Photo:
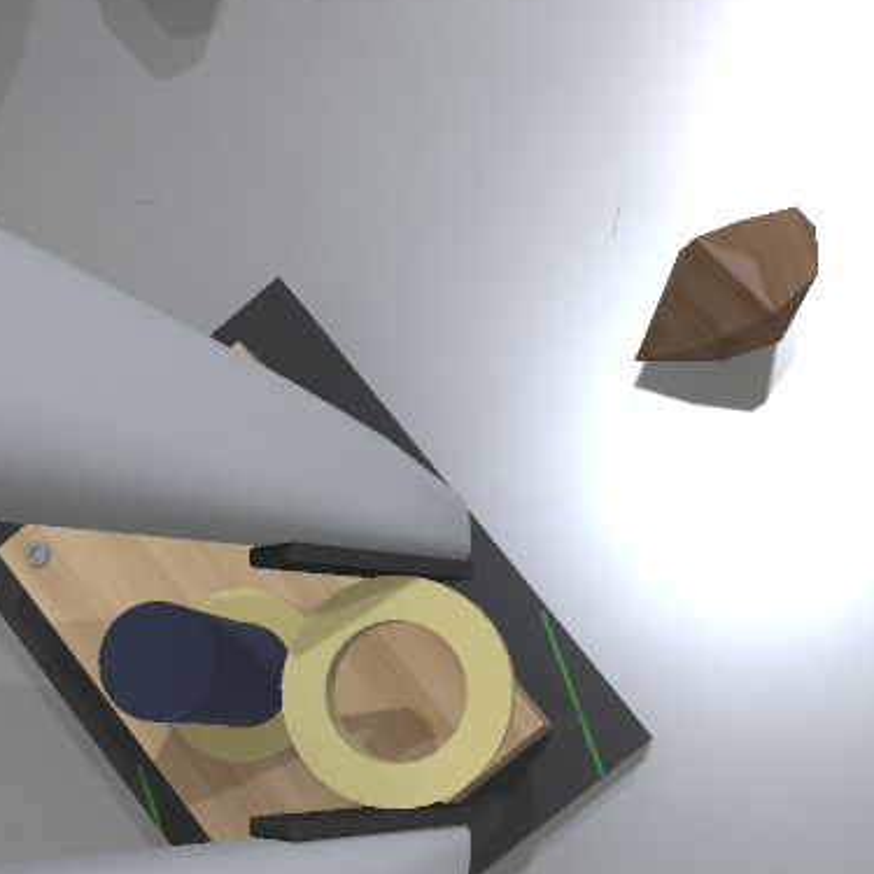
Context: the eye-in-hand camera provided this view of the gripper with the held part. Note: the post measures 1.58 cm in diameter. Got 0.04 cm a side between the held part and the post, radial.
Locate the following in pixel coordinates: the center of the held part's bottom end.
[403, 692]

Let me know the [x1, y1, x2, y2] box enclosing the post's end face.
[98, 600, 213, 721]

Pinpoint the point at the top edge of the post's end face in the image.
[166, 601]

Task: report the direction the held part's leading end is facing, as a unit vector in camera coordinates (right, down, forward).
[0.09, 0.00, 1.00]

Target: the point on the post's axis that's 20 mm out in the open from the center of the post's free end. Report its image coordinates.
[81, 649]

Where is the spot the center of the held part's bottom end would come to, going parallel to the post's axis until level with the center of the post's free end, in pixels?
[418, 695]

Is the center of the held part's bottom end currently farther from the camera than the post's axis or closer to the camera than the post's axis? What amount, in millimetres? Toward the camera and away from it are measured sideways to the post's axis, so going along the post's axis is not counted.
Closer, 35.3 mm

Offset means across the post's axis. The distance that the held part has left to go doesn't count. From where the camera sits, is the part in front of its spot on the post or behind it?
in front

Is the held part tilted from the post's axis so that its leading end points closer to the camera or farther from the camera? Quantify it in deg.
Farther, 3°
